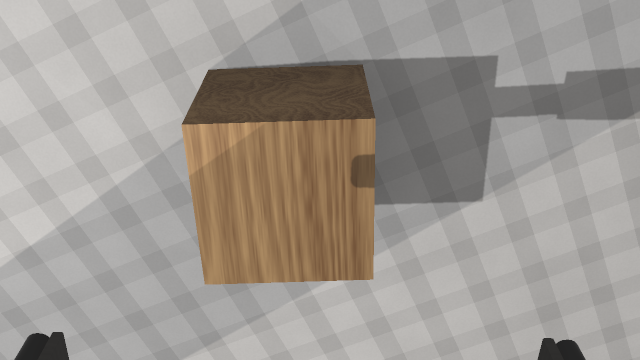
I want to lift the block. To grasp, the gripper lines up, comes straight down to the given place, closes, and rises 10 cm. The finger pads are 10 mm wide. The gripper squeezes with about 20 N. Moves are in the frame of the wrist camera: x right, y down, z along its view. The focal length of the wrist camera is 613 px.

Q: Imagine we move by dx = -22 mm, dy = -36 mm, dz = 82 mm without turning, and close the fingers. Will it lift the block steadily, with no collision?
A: Yes.

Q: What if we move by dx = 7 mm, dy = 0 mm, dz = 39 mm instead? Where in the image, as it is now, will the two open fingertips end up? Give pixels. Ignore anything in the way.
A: (160, 306) and (509, 311)

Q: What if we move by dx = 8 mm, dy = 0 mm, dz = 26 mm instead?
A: (151, 318) and (533, 323)

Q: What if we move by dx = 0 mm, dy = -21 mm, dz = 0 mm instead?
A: (68, 238) and (537, 245)
